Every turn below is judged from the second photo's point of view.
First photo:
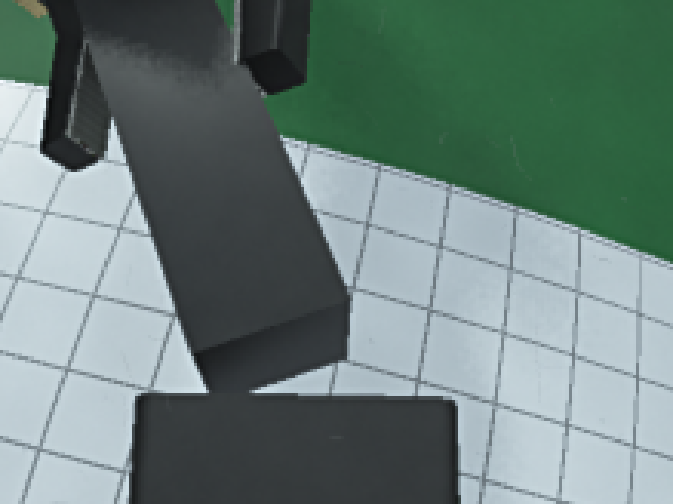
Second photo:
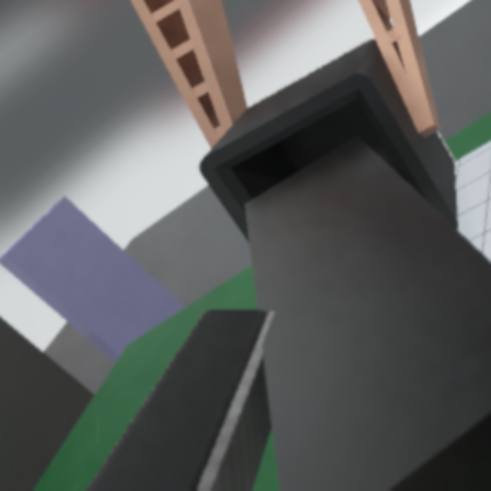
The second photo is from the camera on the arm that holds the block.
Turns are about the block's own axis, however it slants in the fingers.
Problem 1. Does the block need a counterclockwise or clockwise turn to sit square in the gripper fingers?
clockwise
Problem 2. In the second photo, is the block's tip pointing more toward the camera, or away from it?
away
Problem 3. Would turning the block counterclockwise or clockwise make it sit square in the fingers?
clockwise
